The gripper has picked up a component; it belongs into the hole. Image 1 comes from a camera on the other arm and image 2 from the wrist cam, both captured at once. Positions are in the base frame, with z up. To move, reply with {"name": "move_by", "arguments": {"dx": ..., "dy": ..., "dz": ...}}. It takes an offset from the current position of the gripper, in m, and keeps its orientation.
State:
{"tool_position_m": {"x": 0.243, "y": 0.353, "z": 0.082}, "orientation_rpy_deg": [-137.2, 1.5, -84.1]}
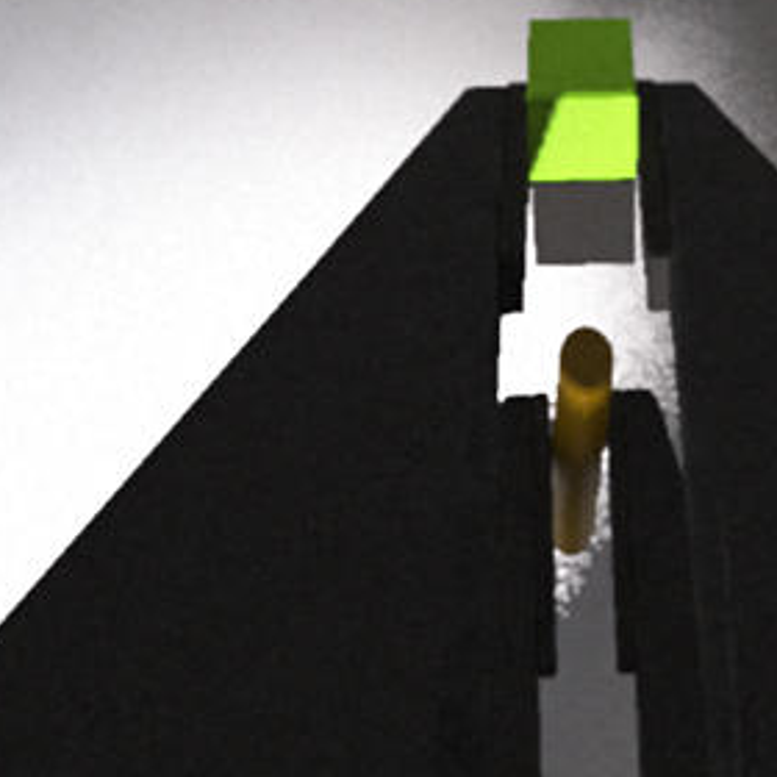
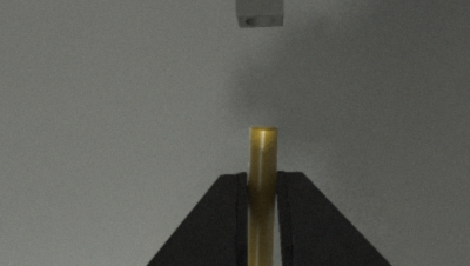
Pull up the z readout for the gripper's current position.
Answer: 0.082

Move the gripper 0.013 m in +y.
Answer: {"name": "move_by", "arguments": {"dx": 0.000, "dy": 0.013, "dz": 0.000}}
